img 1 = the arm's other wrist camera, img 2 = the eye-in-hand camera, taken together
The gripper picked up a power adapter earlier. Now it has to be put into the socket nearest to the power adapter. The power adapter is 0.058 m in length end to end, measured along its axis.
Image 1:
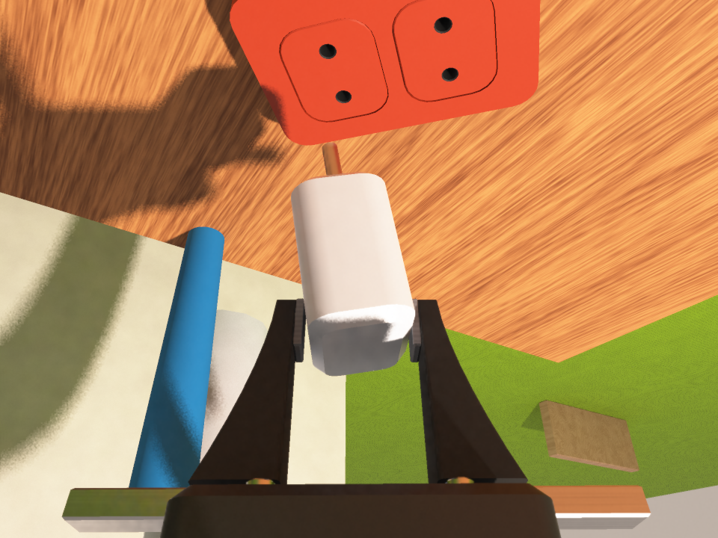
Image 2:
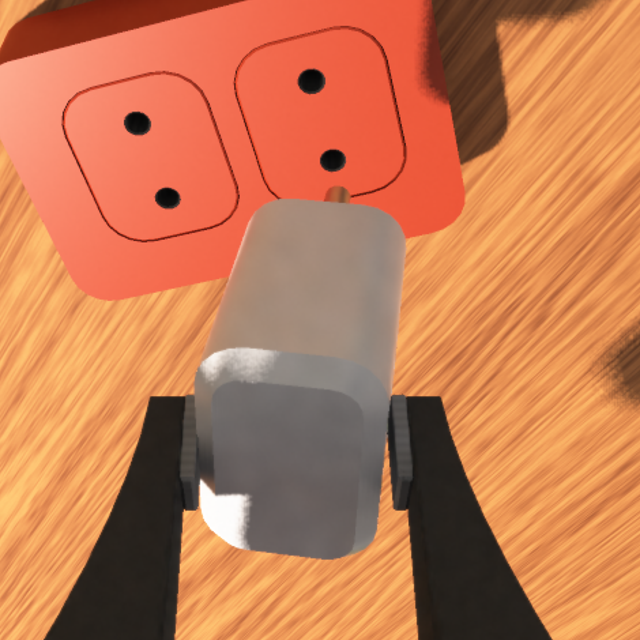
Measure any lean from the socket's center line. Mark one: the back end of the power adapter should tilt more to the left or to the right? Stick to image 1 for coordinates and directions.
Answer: left
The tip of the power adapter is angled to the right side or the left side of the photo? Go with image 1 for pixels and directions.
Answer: It is angled to the left side.
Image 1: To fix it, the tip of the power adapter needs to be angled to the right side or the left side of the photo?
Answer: It needs to be angled to the right side.
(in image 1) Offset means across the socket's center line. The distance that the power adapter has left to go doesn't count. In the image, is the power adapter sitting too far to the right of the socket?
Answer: No
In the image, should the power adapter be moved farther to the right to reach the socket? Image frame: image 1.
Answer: Yes
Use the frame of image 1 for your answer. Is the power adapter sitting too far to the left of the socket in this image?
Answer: Yes
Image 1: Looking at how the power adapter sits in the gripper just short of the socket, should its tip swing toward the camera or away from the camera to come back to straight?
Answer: Its tip should swing 3° away from the camera.
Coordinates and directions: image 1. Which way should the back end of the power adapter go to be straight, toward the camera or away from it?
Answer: Toward the camera, by 3°.
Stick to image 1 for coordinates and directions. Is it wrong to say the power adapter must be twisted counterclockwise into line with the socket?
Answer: No
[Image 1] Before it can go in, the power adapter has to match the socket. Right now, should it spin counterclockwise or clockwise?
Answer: counterclockwise
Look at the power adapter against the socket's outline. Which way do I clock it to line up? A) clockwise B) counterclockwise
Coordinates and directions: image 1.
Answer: B
